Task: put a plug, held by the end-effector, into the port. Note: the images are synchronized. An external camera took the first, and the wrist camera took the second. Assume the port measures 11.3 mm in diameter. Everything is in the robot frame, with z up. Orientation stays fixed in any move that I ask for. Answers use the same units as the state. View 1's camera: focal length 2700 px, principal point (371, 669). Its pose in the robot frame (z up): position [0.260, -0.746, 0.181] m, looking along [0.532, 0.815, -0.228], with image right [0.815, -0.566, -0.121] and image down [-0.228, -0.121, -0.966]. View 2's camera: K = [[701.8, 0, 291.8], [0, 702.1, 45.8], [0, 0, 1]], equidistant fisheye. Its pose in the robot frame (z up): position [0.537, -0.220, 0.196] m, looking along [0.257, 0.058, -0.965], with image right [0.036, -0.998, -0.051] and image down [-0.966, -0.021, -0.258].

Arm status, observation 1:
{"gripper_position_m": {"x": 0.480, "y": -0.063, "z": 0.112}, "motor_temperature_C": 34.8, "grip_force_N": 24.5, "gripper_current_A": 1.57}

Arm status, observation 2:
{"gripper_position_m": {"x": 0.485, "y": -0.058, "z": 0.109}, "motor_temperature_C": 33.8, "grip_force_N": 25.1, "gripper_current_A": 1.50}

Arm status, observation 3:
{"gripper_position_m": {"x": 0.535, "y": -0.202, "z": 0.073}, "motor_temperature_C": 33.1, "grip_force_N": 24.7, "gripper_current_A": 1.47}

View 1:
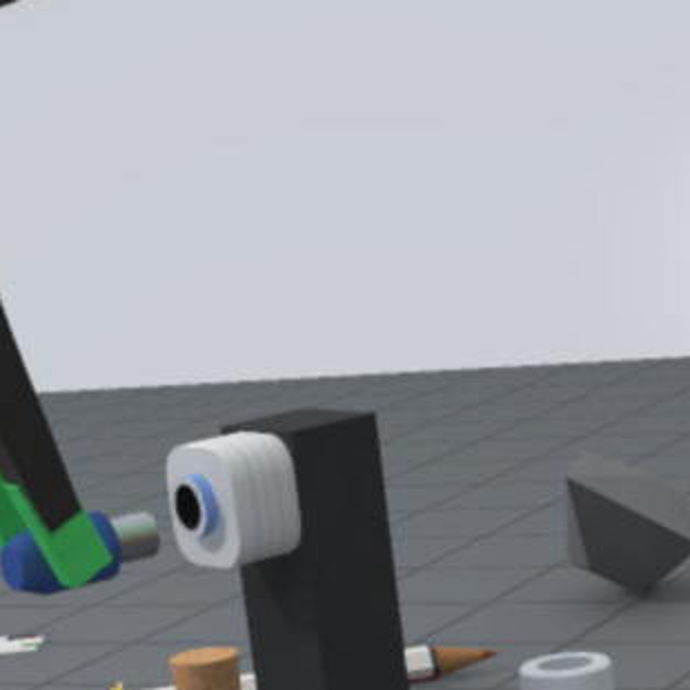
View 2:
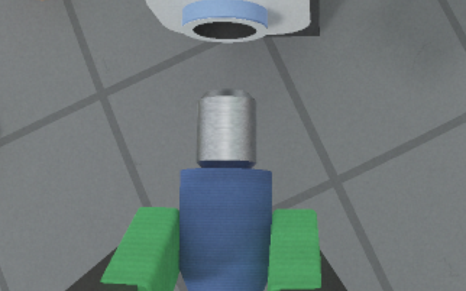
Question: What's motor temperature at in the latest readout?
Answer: 33.1 C

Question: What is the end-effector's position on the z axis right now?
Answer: 0.073 m

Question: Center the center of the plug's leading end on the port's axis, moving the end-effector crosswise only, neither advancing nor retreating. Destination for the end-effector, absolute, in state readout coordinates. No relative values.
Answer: {"x": 0.535, "y": -0.202, "z": 0.077}

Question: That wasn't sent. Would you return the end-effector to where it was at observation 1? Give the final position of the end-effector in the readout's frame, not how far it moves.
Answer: {"x": 0.480, "y": -0.063, "z": 0.112}
